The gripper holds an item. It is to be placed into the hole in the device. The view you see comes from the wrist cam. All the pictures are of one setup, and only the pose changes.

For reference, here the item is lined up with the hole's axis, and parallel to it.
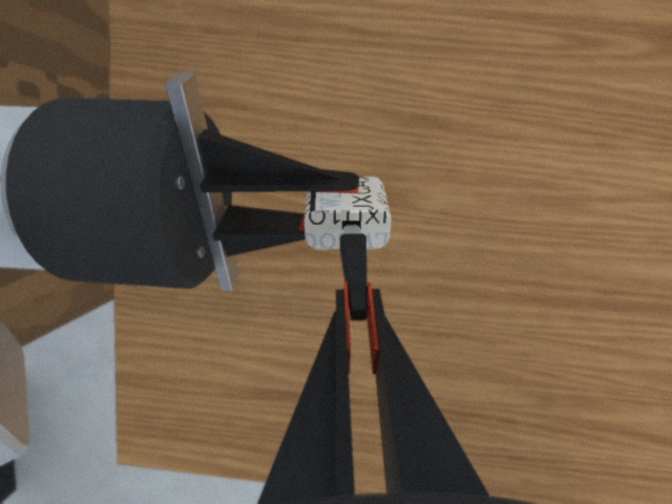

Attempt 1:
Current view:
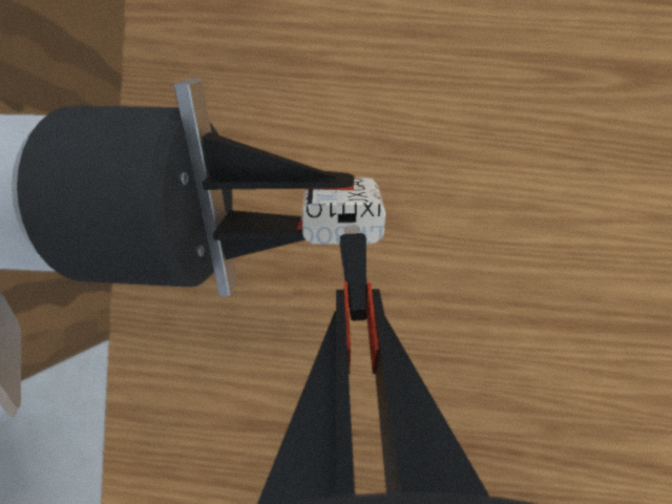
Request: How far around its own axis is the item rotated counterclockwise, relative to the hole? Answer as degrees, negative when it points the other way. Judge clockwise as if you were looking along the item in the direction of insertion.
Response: 3
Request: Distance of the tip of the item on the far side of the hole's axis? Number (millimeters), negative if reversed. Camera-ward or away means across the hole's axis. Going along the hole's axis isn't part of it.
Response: 0.0
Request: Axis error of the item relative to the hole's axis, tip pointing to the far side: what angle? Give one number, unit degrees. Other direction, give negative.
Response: -7
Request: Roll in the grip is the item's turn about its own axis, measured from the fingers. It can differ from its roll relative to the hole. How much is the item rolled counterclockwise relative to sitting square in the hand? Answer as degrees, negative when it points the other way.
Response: 3
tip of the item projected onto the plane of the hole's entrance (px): (350, 217)
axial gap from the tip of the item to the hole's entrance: 7.5 mm

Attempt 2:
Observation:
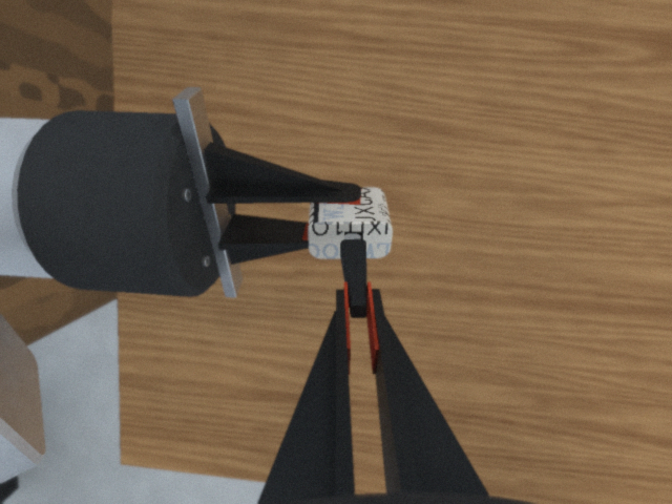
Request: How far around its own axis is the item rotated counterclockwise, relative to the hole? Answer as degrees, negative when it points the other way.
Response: 0
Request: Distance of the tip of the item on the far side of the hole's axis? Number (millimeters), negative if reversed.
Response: -1.3
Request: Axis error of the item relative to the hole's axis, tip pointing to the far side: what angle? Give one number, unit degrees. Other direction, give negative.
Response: 7
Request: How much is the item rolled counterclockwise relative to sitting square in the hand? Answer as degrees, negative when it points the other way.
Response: 0
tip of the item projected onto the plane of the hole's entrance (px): (351, 233)
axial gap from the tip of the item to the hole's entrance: 1.4 mm

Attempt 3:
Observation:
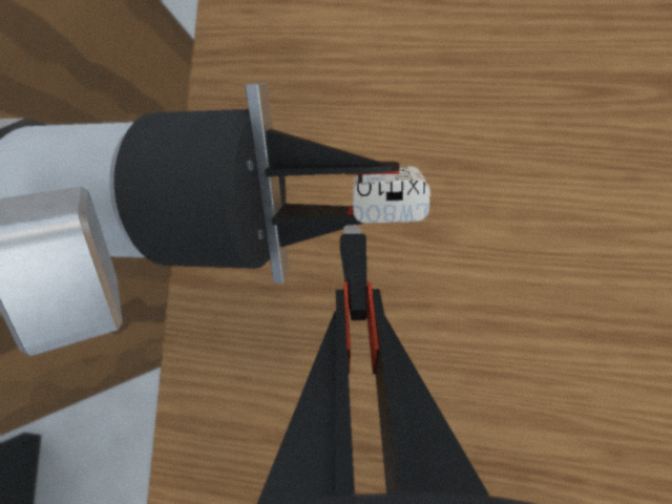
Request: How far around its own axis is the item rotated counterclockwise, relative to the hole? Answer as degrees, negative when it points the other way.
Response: -3
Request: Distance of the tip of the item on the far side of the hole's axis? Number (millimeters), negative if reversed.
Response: 1.7
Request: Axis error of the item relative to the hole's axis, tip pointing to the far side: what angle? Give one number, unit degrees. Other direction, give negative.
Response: -14
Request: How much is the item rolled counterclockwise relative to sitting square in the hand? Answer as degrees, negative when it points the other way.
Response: 0
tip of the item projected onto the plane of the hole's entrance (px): (352, 204)
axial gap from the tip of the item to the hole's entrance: 25.9 mm
